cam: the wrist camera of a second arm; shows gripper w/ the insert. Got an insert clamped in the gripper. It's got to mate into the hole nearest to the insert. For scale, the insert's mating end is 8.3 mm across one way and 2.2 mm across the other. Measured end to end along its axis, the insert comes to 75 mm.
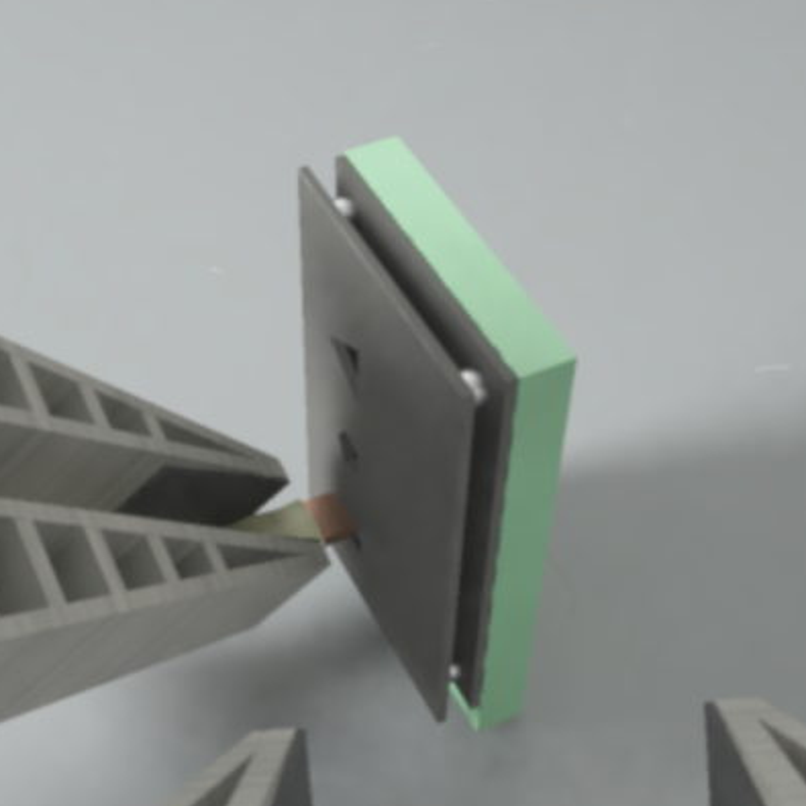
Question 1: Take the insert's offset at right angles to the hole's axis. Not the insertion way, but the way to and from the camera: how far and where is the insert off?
3.2 mm too close to the camera
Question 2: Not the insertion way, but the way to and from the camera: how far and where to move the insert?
3.2 mm farther from the camera
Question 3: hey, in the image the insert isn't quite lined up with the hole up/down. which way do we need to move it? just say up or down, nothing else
down
